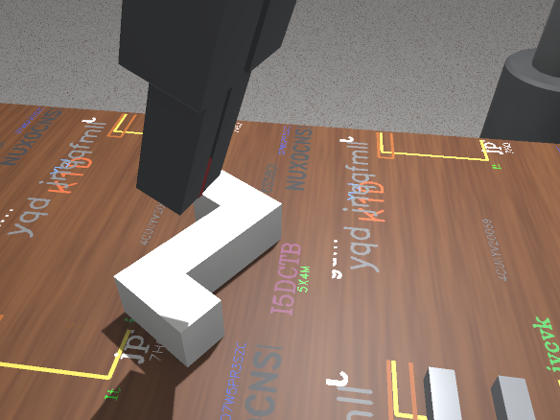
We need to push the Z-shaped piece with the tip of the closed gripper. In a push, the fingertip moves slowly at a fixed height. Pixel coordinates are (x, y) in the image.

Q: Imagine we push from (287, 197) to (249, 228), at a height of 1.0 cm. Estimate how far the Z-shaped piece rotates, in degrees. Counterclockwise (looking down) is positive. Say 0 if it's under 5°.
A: 0
